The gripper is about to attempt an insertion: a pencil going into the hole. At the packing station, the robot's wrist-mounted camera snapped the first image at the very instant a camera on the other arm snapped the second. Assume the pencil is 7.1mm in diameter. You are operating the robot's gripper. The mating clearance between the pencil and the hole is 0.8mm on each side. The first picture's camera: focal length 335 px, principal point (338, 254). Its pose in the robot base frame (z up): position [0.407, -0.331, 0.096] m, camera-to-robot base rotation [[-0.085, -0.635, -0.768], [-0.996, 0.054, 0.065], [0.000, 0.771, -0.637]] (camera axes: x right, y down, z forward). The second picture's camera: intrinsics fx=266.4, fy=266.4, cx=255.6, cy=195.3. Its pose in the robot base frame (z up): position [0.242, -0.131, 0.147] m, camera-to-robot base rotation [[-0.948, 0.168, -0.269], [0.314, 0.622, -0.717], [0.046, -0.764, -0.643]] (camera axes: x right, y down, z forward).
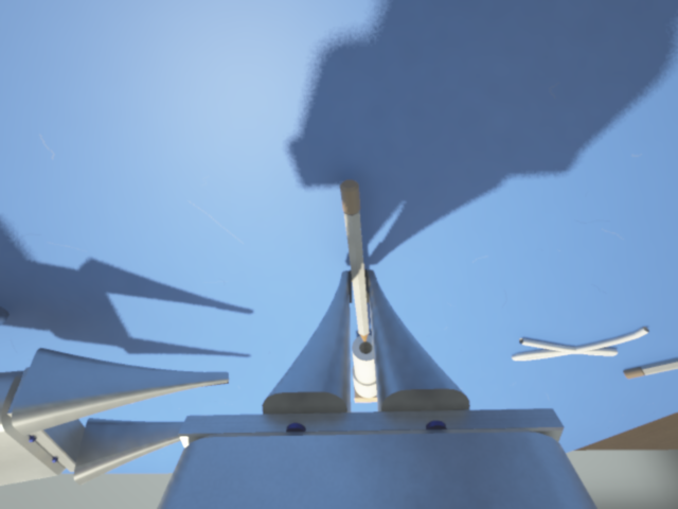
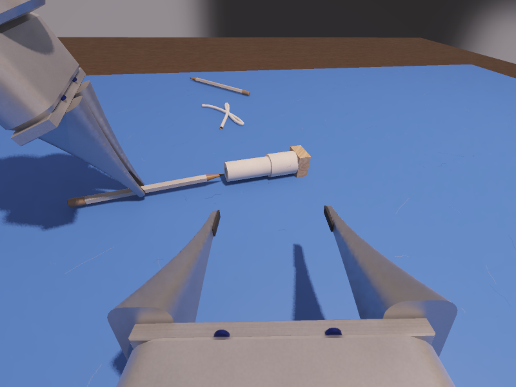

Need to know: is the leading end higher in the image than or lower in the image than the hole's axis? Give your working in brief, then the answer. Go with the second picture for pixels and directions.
Leading end at (223, 174), hole at (225, 171)
Gap along the axis ≈ 2.2 mm
Pushed straight in, it lands at (226, 174)
Its miss has a component of 2.3 px down in the image
Scale that way ≈ 1.08 px/mm
Offset = 2.3 / 1.08 = 2.1 mm
Answer: lower
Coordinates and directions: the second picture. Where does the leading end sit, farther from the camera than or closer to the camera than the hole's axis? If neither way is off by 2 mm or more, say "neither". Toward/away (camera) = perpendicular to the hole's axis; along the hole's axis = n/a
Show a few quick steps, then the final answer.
The second picture: leading end at (223, 174), hole at (225, 171)
The first picture: leading end at (365, 342), hole at (365, 347)
Let g be the gap along the axis, d the offset away from the second picture's camera, and s the offset downward in the second picture
s ≈ 2.1 mm
In the second picture it looks 2.4 mm out along the axis: 0.98 g + 0.17 d = 2.4
In the first picture it looks -0.4 mm across the axis (right is positive): 0.81 d - 0.59 s = -0.4
Solving: g = 2.3 mm, d = 1.0 mm
Answer: neither
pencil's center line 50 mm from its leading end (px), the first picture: (360, 300)
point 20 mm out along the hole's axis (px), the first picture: (365, 333)
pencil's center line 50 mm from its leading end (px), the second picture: (168, 184)
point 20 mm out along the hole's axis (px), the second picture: (204, 175)
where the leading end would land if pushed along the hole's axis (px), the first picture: (365, 344)
